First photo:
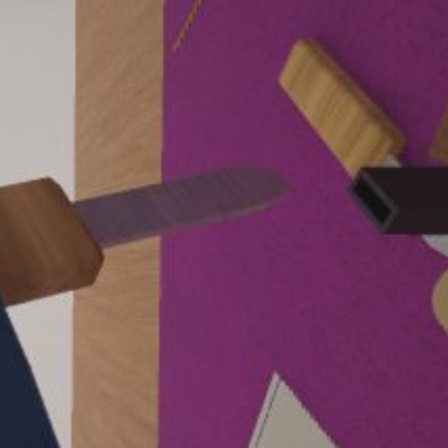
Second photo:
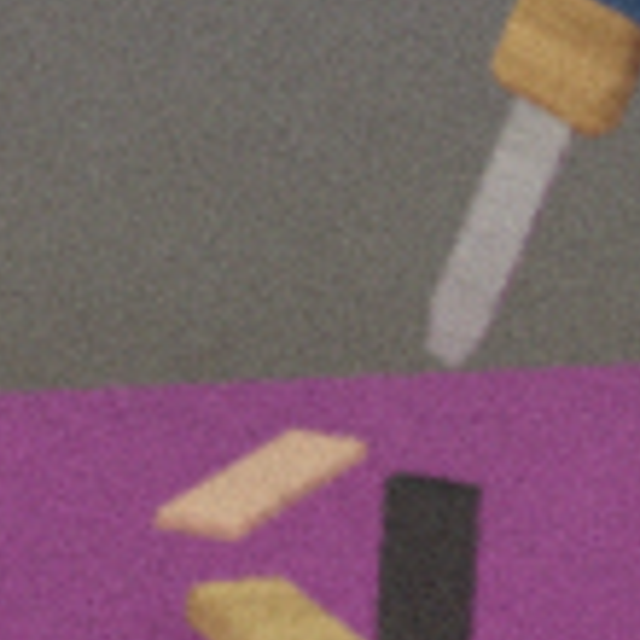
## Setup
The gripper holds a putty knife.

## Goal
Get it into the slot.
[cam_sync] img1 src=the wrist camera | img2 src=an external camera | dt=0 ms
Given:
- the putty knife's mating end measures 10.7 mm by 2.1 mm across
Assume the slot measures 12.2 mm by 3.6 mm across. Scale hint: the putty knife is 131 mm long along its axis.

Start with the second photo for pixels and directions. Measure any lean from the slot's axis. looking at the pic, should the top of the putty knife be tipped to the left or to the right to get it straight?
left
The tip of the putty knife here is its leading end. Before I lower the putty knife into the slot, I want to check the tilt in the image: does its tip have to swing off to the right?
Yes
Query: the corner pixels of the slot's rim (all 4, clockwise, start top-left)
[394, 478], [403, 473], [471, 485], [463, 490]
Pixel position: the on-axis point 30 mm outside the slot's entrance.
[444, 305]
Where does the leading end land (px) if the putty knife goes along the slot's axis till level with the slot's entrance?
[436, 475]
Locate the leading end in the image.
[443, 358]
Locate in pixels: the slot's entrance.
[433, 482]
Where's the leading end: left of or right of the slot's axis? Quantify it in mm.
Right, 0.4 mm
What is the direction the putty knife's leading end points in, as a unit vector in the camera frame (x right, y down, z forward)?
[-0.38, 0.87, 0.32]
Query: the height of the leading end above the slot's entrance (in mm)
20.0 mm
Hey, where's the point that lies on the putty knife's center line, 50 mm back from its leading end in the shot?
[557, 89]
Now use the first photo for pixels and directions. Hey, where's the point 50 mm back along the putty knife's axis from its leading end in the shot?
[61, 231]
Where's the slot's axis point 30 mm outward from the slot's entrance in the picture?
[227, 199]
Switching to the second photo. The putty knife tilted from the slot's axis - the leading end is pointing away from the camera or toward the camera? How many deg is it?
Away, 7 degrees
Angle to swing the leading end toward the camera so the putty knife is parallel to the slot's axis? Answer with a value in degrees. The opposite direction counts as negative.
7
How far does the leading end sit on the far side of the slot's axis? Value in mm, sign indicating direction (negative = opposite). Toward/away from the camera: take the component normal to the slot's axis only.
4.1
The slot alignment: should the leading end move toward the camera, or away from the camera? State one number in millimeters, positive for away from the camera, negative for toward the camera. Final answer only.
-4.1
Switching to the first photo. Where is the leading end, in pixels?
[281, 180]
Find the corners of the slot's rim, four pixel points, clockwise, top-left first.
[361, 175], [392, 211], [382, 225], [352, 189]
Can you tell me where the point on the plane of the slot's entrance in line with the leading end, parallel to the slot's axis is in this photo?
[378, 180]
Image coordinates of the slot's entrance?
[371, 199]
